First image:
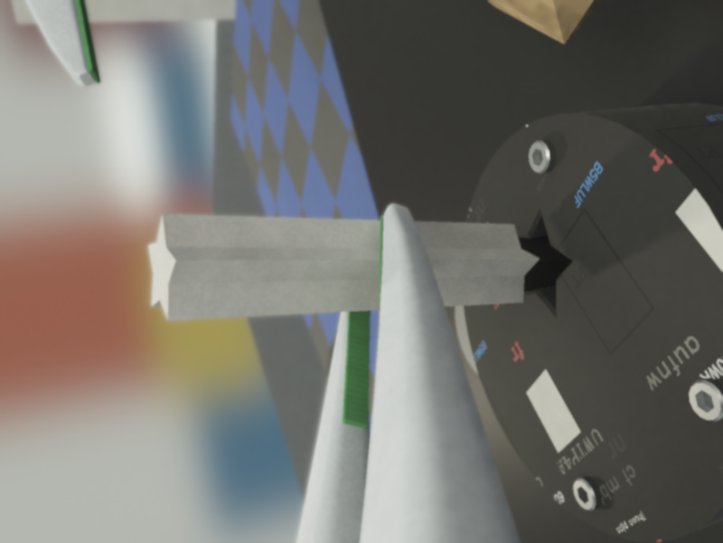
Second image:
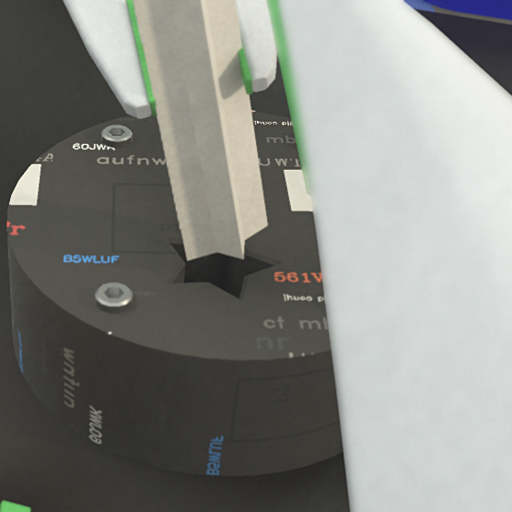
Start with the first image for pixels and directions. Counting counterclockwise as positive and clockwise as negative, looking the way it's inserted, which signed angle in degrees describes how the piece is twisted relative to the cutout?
6°
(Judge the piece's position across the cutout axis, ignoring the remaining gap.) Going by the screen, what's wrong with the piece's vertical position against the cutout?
It's high
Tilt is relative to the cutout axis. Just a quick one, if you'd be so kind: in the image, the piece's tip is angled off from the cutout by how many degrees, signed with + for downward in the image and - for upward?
+7°
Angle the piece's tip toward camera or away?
toward
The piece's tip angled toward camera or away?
away
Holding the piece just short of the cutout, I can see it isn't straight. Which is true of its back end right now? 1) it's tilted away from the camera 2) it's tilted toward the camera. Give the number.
2
